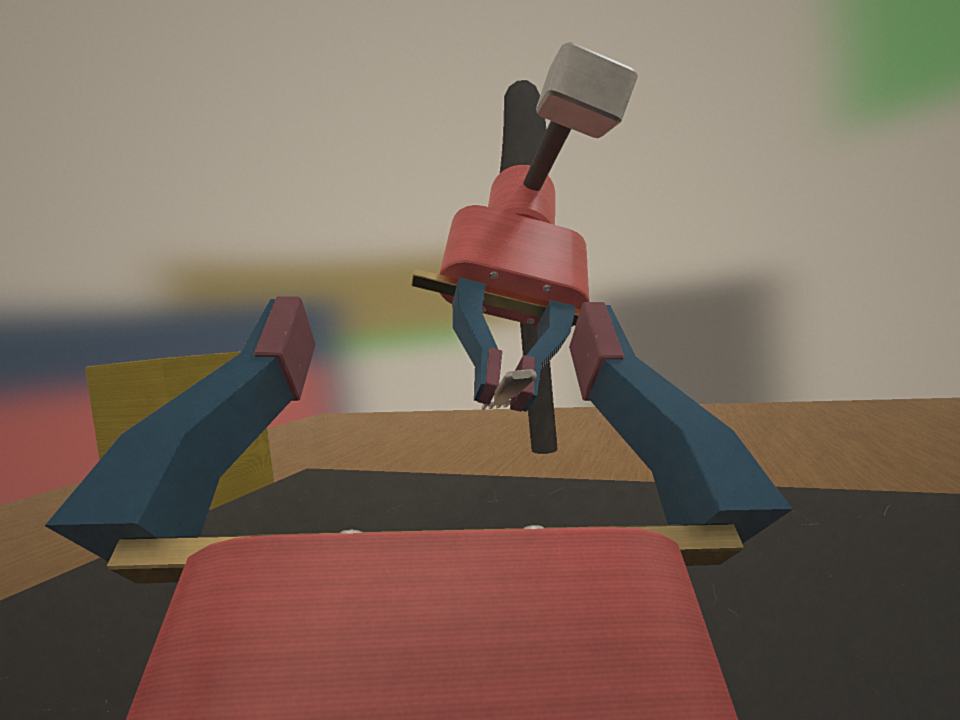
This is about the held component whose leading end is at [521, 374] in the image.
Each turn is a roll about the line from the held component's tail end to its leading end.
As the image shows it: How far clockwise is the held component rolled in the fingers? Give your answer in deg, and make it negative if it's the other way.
-17.6
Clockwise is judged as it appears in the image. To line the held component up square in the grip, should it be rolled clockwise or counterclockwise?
Clockwise
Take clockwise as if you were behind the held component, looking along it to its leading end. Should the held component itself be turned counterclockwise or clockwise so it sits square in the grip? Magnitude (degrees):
Counterclockwise, 17.6 deg
